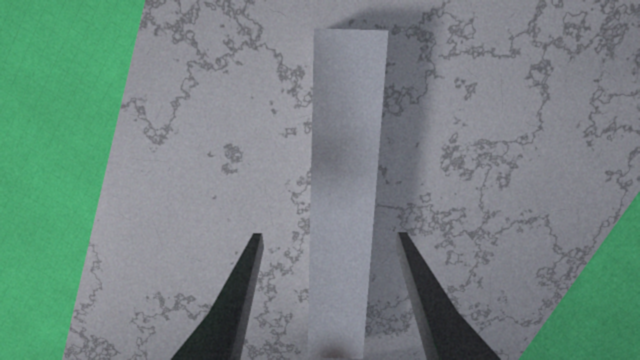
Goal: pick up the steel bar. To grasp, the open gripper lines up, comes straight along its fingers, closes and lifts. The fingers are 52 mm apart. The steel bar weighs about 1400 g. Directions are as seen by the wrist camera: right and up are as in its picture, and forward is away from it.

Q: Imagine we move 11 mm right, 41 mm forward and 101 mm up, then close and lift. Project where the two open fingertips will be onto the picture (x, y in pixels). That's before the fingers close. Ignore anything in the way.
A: (297, 30) and (397, 28)

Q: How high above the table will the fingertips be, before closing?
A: 33 mm

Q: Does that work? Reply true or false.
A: false

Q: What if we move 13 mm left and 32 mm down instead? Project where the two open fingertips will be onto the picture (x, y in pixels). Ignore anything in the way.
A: (230, 320) and (363, 319)

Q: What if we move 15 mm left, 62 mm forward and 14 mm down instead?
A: (256, 243) and (345, 242)
